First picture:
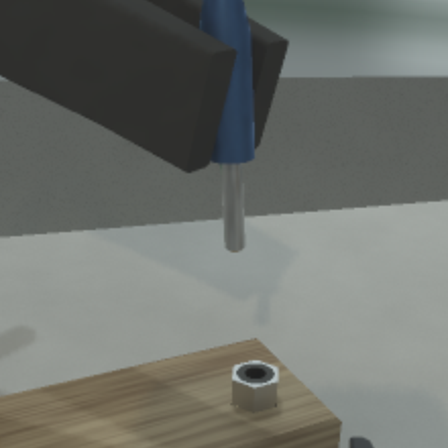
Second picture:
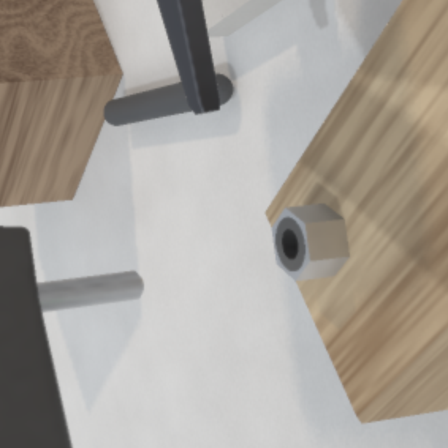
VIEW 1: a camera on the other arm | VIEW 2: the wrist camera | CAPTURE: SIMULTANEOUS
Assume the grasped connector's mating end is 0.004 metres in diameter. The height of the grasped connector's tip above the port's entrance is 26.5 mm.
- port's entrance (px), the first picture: (255, 373)
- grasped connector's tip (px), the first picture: (235, 249)
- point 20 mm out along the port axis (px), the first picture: (258, 287)
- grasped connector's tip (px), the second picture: (139, 284)
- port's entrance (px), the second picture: (290, 244)
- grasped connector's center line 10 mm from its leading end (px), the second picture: (72, 293)
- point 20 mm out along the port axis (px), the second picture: (164, 259)
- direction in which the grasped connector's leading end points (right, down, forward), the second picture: [0.95, -0.10, 0.30]
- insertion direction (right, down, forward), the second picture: [0.97, -0.10, 0.24]
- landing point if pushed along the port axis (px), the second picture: (311, 263)
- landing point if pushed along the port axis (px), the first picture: (232, 364)

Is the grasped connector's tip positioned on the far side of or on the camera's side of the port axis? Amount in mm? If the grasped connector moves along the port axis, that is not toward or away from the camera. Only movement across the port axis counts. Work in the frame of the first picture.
3 mm to the far side

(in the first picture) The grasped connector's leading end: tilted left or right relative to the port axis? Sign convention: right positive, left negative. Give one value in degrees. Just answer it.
4

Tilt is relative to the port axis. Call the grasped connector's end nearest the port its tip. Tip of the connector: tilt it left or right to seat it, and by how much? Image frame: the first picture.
Left by 4°

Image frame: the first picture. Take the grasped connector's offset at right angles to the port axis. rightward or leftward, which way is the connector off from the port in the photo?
leftward

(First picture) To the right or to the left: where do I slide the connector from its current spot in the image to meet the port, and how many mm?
To the right, 5 mm

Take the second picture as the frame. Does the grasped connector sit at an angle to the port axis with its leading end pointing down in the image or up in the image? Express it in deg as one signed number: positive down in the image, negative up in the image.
0

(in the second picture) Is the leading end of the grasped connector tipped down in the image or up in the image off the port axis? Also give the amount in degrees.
0°
